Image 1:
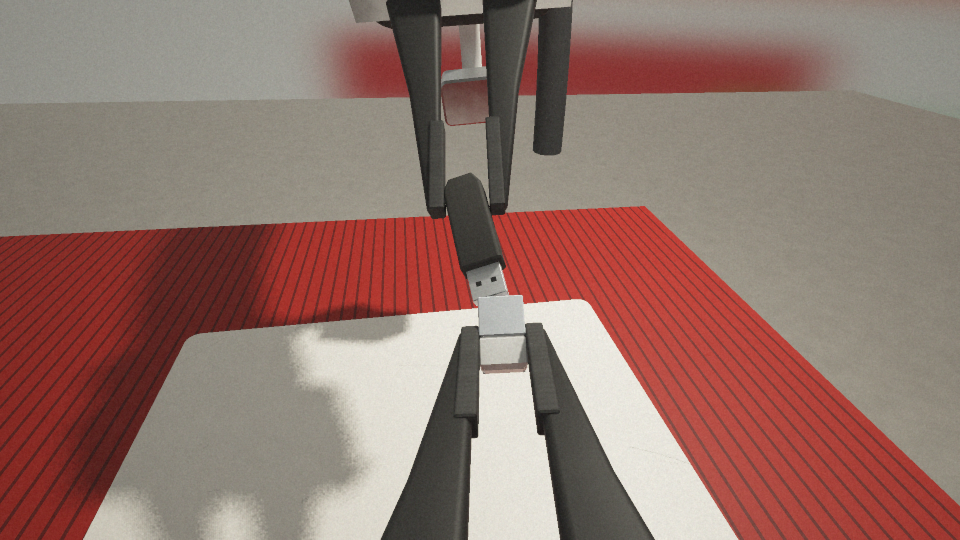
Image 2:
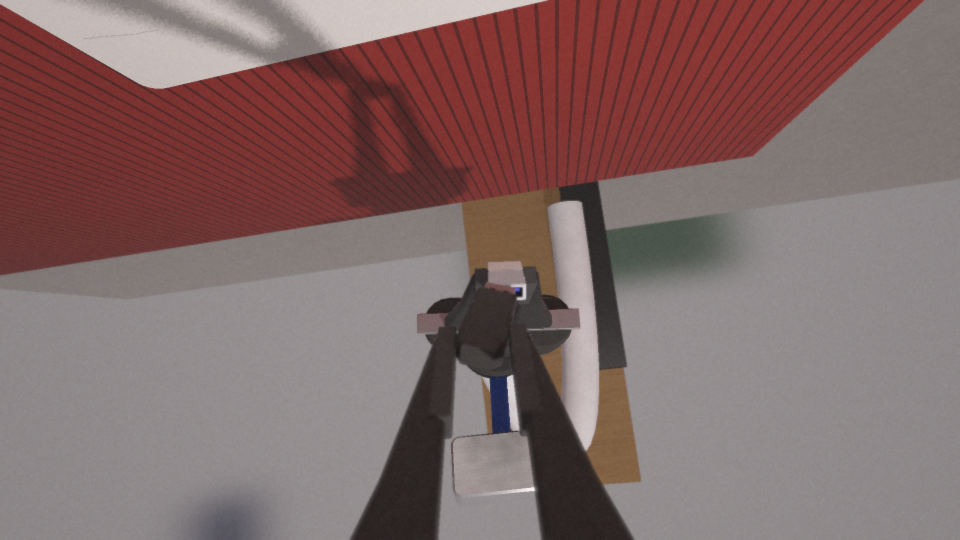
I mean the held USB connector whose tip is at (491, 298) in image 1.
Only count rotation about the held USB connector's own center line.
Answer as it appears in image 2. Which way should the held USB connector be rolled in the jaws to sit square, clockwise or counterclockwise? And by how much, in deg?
11 deg counterclockwise

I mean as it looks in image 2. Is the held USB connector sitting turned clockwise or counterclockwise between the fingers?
clockwise

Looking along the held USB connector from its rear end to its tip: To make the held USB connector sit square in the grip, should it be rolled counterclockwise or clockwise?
counterclockwise
